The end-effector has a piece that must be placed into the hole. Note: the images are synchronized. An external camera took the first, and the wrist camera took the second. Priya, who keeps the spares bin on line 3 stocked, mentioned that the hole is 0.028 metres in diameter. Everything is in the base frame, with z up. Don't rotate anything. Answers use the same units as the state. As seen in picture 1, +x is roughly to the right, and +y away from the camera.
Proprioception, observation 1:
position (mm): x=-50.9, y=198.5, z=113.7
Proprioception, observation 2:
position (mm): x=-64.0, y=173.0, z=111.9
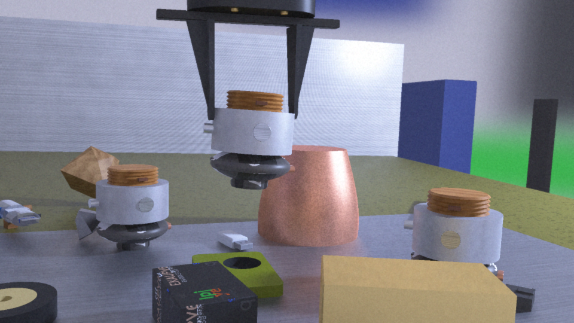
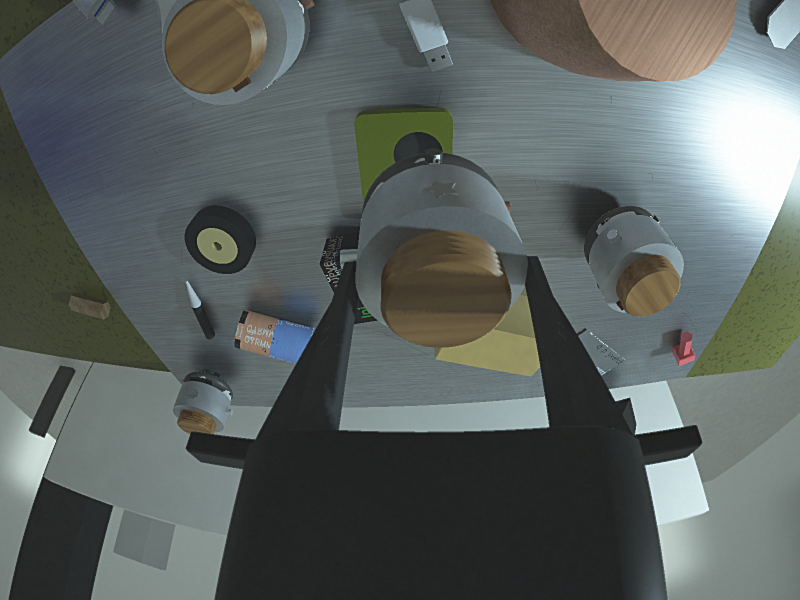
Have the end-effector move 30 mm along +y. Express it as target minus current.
x=0.0, y=30.0, z=0.0
